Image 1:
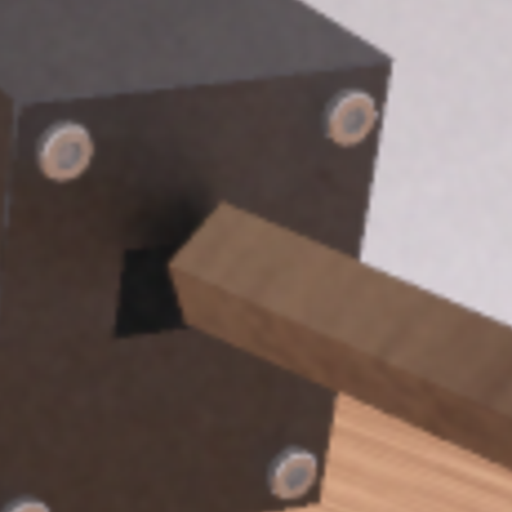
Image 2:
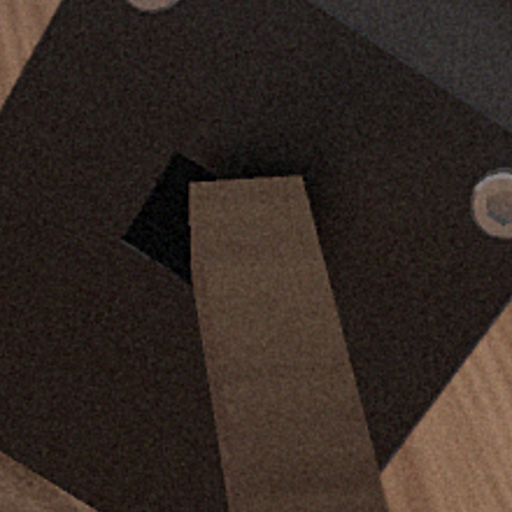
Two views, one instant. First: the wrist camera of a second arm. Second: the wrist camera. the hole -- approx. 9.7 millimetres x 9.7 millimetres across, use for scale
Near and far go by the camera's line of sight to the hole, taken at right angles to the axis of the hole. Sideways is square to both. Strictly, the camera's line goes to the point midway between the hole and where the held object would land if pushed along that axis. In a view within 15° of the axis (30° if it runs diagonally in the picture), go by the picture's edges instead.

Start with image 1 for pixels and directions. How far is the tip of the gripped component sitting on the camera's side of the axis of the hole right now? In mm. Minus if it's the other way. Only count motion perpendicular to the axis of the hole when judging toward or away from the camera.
-0.4

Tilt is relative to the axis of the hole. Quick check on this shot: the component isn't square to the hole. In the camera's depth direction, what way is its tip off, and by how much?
Toward the camera, 17°

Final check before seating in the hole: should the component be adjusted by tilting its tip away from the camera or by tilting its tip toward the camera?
It should be adjusted by tilting its tip 17° away from the camera.

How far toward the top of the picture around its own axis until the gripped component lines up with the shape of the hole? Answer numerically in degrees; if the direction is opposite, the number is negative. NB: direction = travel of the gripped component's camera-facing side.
30

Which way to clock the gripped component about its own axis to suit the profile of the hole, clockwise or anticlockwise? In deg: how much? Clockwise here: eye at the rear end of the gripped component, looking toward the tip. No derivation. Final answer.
Clockwise, 30 deg

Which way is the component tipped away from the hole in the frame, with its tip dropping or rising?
dropping

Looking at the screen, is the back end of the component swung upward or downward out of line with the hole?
upward

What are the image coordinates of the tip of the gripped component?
[204, 262]

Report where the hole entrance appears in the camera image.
[159, 289]

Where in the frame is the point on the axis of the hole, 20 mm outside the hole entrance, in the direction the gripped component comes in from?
[264, 372]

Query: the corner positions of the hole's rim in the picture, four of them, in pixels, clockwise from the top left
[125, 252], [205, 240], [193, 325], [114, 338]

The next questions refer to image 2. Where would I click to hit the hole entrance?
[196, 227]

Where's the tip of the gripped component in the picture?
[245, 226]

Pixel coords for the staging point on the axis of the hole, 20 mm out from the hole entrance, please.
[140, 323]

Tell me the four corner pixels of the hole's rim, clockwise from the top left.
[175, 152], [273, 214], [216, 300], [121, 240]

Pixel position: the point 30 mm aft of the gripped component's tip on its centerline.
[293, 455]

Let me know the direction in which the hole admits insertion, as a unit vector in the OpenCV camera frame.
[0.18, -0.42, 0.89]

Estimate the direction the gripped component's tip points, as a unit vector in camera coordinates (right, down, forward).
[-0.13, -0.60, 0.79]

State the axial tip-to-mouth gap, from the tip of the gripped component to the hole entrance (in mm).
2.4 mm

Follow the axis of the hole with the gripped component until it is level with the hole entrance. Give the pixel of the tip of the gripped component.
[251, 215]

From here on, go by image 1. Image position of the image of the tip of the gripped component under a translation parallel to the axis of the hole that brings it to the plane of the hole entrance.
[191, 253]
